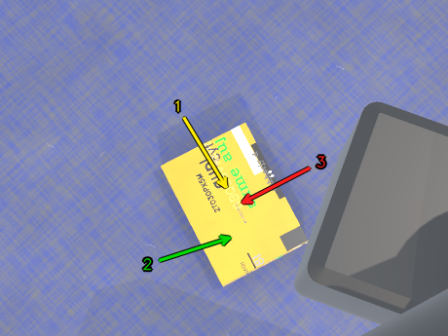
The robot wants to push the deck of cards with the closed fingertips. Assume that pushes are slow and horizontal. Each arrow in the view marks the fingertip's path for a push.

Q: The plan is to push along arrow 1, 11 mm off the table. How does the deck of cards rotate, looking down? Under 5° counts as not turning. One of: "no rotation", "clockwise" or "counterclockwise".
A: no rotation
